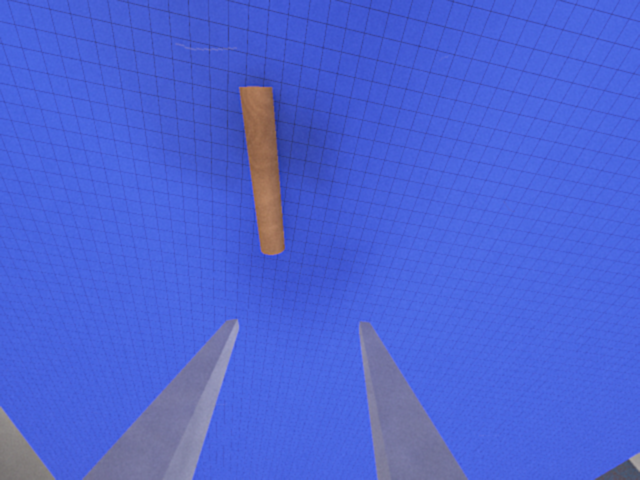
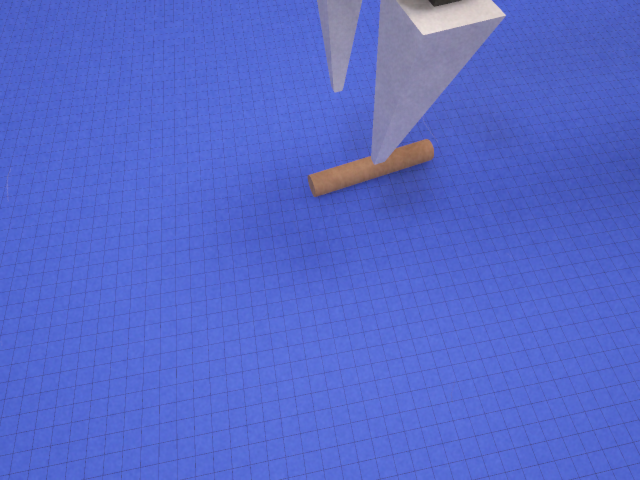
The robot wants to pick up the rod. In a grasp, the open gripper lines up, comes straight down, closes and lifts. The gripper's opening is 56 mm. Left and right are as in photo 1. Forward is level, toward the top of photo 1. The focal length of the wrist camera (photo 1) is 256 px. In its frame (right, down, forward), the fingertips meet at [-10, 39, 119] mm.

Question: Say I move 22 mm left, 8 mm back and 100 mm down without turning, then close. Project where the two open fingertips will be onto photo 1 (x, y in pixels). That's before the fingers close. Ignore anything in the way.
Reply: [248, 236] and [316, 237]

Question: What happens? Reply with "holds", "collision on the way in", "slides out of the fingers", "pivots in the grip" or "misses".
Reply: holds

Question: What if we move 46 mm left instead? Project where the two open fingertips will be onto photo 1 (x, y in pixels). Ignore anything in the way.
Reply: [139, 322] and [259, 324]

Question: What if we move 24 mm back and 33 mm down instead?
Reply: [259, 310] and [349, 311]
